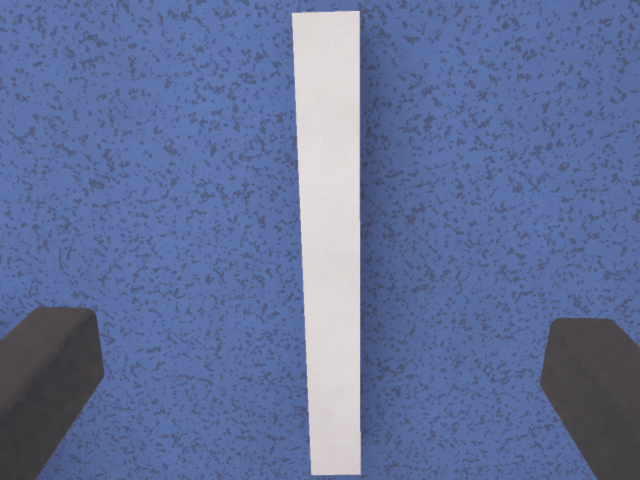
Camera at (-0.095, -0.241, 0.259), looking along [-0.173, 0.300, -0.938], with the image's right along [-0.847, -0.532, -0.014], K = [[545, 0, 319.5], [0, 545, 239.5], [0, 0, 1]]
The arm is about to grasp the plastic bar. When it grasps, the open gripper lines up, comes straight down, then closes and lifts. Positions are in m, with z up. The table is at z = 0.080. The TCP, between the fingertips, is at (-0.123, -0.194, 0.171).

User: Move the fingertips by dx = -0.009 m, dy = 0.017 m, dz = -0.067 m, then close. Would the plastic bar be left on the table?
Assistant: Yes.
